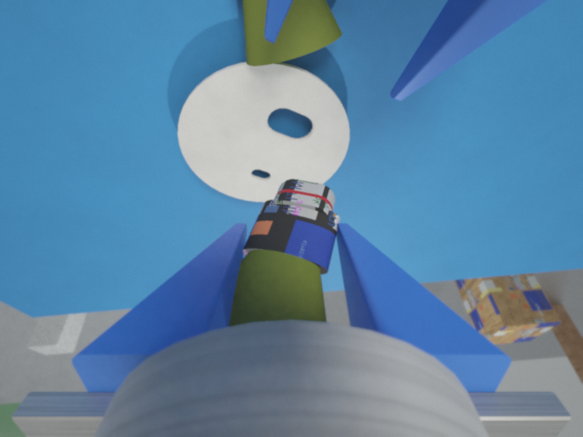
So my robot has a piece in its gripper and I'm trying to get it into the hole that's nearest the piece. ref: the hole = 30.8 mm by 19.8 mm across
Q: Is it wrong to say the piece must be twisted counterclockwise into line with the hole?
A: Yes
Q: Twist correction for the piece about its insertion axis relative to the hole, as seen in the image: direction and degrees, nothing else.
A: clockwise 28°
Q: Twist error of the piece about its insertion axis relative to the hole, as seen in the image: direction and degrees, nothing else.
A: counterclockwise 28°
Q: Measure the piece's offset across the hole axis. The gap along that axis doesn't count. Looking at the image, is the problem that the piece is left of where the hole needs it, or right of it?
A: It's right of it.
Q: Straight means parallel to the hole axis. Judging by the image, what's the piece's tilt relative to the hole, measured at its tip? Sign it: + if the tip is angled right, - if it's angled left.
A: 18°
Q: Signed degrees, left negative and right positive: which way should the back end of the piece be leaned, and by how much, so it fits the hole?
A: +18°
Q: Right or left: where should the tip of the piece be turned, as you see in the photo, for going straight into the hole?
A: left
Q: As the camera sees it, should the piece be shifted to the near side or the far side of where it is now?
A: the far side
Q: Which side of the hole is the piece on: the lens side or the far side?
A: the lens side
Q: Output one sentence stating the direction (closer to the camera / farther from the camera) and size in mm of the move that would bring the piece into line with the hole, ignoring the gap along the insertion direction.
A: Move it 13.8 mm farther from the camera.
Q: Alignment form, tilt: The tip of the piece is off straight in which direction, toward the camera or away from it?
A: The tip is off straight by 5° away from the camera.
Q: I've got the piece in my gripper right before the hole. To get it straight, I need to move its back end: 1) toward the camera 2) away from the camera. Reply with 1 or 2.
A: 2
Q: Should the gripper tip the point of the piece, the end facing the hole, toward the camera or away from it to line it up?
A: Toward the camera
